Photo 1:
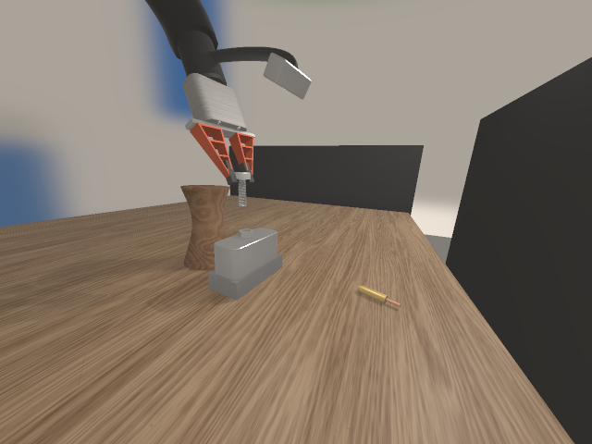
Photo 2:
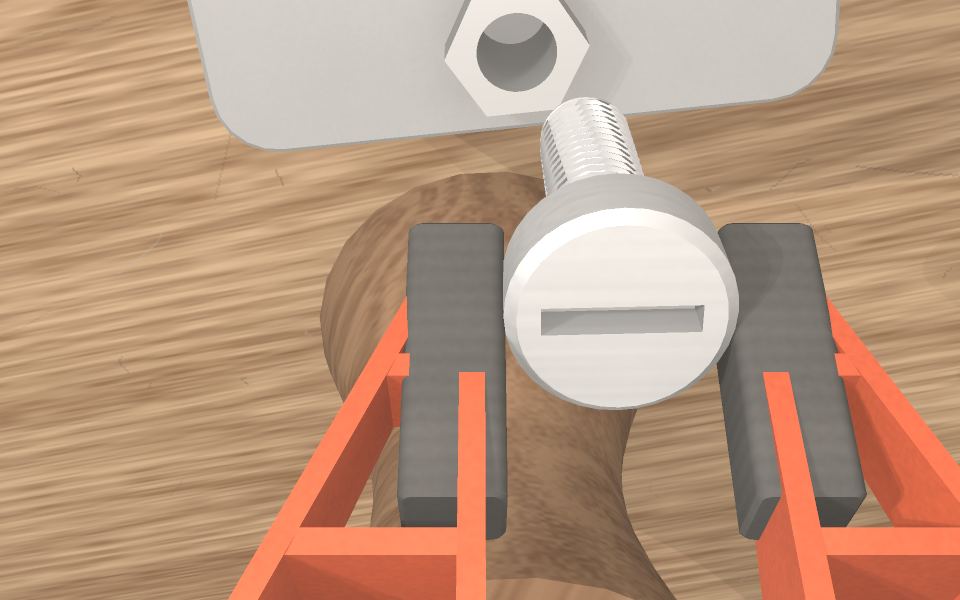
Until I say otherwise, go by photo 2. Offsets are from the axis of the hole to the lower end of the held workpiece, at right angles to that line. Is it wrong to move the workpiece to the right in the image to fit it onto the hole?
Yes
